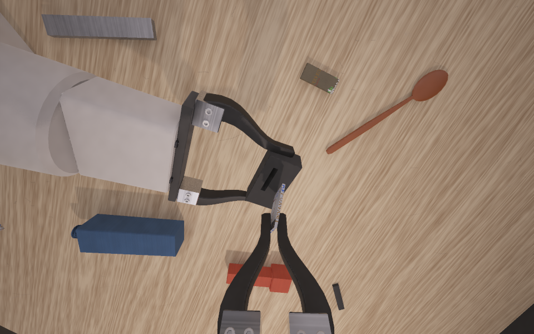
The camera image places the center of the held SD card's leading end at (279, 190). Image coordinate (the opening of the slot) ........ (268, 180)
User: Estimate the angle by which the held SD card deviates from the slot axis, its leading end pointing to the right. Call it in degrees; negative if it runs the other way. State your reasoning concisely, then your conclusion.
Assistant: Leading end at (279, 190)
30 mm back along its center line: (271, 228)
If it were straight, that would be at (279, 222)
The difference has a component of 7.8 px to the left
At about 1.5 px/mm, that's 7.8 / 1.5 = 5.2 mm
Its rear end leans asin(5.2 / 30) = 10° that way, so its leading end points to the right
Final answer: 10
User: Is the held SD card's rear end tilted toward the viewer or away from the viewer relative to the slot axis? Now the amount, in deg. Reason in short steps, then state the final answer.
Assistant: If it were straight, the held SD card would be seen about 45° from end-on
It's seen about 64° from end-on
Its rear end leans 64 - 45 = 19° away from the viewer, so its leading end points toward the viewer
Final answer: Away, 19°
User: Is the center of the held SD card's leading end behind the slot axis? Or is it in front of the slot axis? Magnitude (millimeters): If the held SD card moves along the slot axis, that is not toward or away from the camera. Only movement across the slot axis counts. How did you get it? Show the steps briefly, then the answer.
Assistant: Leading end at (279, 190), slot at (268, 180)
Gap along the axis ≈ 6.5 mm
Pushed straight in, it lands at (279, 184)
Its miss has a component of 4.0 px away from the viewer
Scale that way ≈ 0.93 px/mm
Offset = 4.0 / 0.93 = 4.3 mm
Final answer: Behind, 4.3 mm
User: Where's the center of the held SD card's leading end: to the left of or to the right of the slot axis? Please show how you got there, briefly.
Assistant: Leading end at (279, 190), slot at (268, 180)
Gap along the axis ≈ 6.5 mm
Pushed straight in, it lands at (279, 184)
Its miss has a component of 10.9 px to the right
Scale that way ≈ 1.26 px/mm
Offset = 10.9 / 1.26 = 8.7 mm
Final answer: Right
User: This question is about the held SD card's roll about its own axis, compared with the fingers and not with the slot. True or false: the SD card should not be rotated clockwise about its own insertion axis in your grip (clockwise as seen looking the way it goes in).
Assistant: True
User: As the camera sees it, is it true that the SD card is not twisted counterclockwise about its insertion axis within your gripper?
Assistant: Yes
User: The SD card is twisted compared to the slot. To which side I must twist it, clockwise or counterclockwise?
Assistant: Clockwise
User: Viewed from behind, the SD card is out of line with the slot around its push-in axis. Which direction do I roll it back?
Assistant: Clockwise
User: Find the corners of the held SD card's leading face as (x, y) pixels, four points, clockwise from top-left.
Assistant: (282, 183), (285, 184), (277, 196), (274, 195)
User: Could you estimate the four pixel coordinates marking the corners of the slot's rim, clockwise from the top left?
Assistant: (273, 167), (278, 169), (264, 191), (260, 189)
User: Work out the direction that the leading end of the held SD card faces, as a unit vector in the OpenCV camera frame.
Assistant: [0.23, -0.82, 0.52]
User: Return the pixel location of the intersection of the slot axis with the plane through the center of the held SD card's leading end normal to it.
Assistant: (268, 185)
